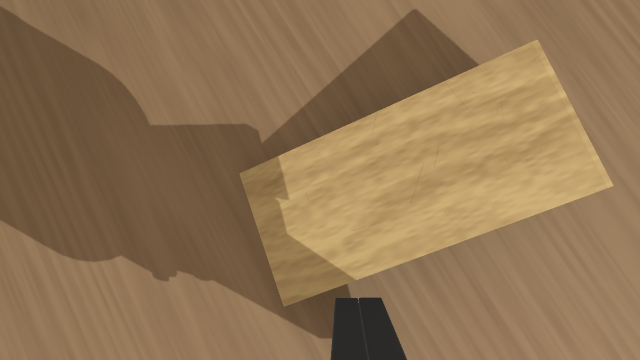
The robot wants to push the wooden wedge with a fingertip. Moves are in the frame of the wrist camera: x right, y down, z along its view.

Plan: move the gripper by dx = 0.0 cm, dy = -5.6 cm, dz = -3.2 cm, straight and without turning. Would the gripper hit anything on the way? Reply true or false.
false

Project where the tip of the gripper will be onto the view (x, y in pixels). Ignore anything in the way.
[368, 162]

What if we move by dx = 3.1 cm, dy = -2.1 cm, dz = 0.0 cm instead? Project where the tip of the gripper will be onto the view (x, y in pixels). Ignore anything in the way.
[447, 267]
